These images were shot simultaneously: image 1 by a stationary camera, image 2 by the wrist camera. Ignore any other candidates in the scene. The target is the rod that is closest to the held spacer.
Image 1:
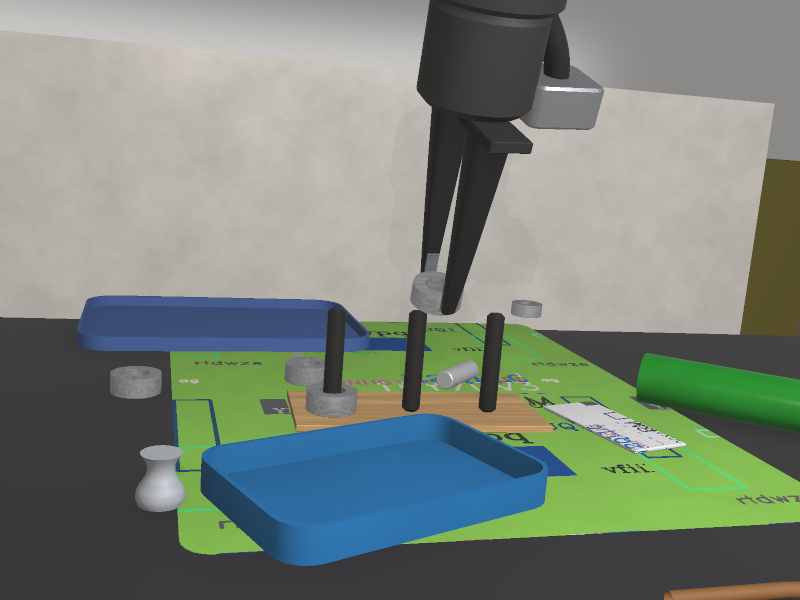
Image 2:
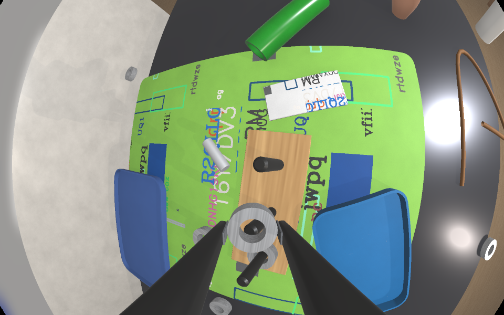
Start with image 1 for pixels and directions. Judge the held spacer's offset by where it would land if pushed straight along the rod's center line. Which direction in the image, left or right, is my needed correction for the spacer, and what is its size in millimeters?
Left, 10 mm
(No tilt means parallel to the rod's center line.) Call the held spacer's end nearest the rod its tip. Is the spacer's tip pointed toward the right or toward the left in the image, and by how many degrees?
Toward the left, 5°
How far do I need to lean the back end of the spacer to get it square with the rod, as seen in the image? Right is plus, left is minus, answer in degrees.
-5°
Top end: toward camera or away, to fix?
away
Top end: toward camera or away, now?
toward
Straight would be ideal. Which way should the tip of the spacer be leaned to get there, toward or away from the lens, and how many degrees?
Toward the lens, 20°
